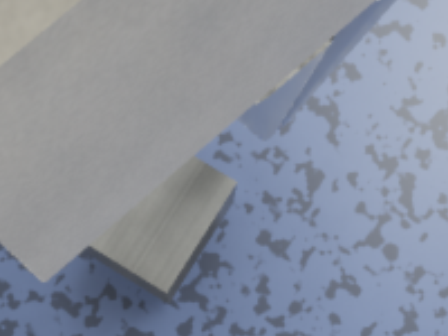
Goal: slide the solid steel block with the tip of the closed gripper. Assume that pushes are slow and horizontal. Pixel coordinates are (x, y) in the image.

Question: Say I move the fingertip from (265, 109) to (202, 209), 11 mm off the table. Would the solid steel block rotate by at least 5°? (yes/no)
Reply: yes
